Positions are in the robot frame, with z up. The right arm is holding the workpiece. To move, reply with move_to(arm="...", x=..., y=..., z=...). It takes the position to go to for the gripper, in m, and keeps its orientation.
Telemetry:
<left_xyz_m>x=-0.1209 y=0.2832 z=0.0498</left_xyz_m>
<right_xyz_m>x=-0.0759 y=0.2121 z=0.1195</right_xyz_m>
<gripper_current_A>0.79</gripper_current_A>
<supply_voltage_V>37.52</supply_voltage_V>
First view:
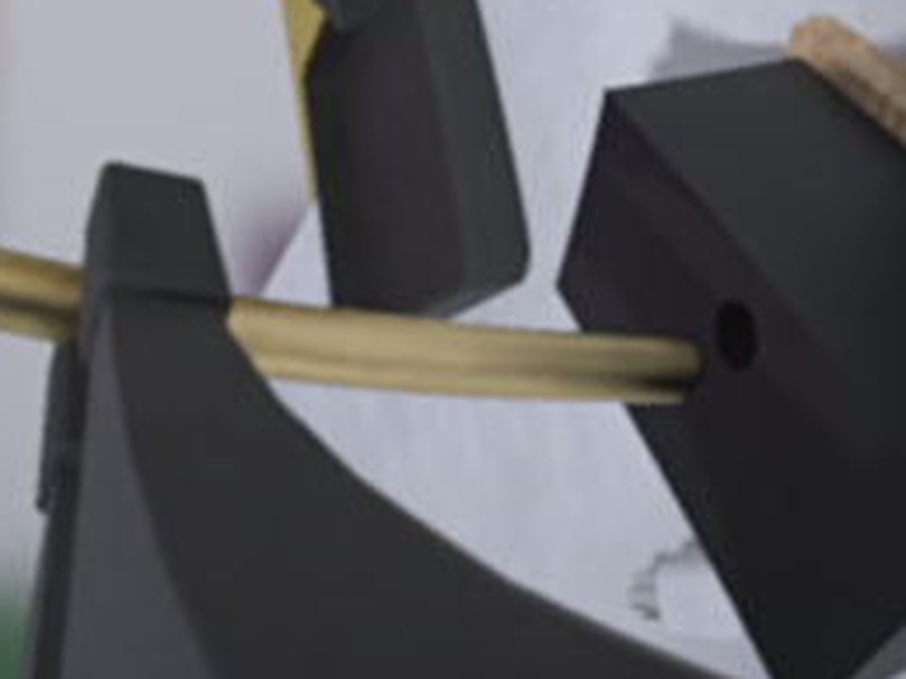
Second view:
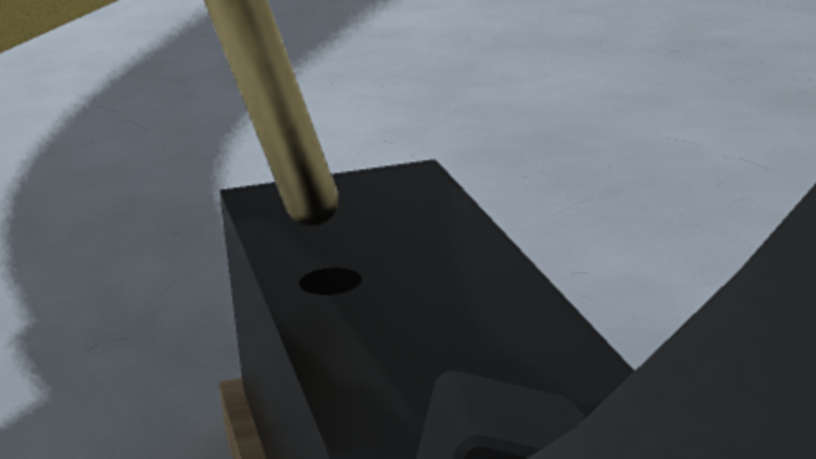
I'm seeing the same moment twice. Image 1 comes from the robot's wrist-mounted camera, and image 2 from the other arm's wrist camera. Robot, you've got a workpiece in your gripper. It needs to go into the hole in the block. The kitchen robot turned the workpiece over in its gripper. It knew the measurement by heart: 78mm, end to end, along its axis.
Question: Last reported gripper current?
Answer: 0.79 A
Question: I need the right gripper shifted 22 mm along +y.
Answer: move_to(arm="right", x=-0.0759, y=0.2341, z=0.1195)
